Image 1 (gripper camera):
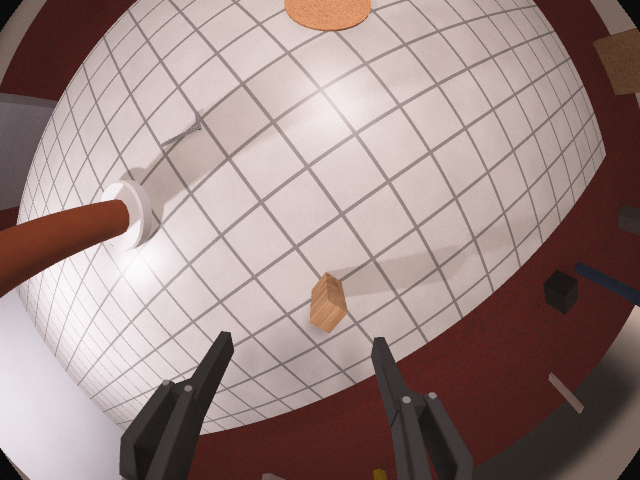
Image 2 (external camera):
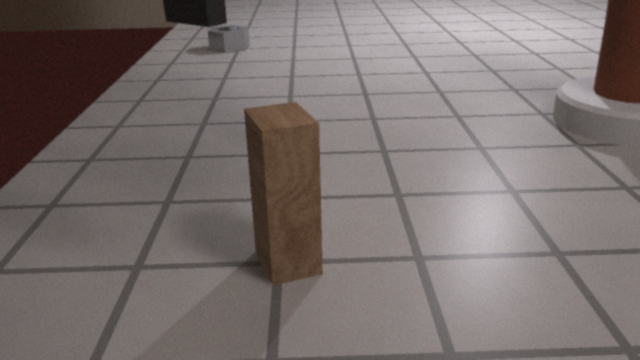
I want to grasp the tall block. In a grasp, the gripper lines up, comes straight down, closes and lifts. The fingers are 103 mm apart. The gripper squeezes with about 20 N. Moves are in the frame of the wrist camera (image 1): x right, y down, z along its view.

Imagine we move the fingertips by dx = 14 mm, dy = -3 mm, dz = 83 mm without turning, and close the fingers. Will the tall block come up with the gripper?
No.
